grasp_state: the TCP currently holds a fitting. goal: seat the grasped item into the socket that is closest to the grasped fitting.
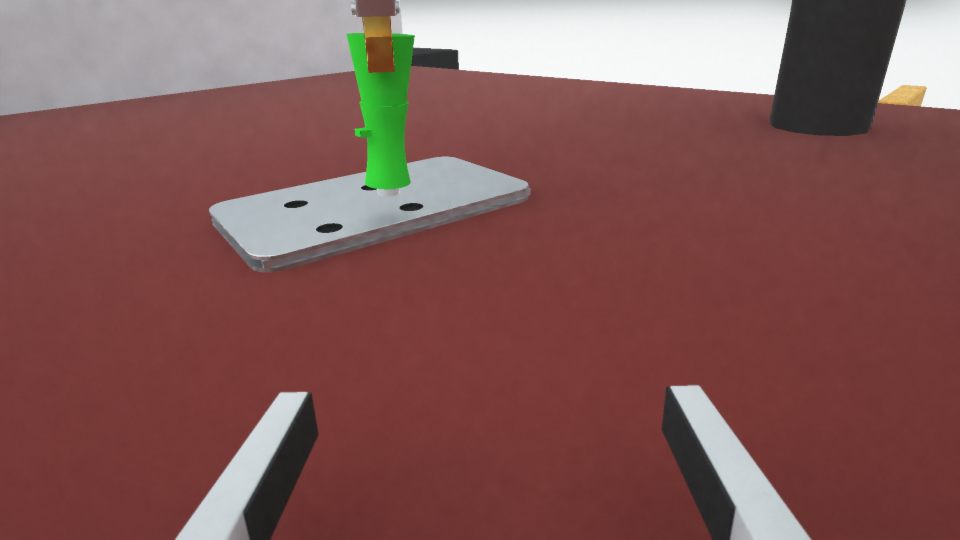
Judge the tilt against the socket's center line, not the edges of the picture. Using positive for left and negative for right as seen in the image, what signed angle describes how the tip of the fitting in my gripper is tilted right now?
3°
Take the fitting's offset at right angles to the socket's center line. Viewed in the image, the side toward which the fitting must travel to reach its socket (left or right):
Right
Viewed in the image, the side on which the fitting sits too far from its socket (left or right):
Left
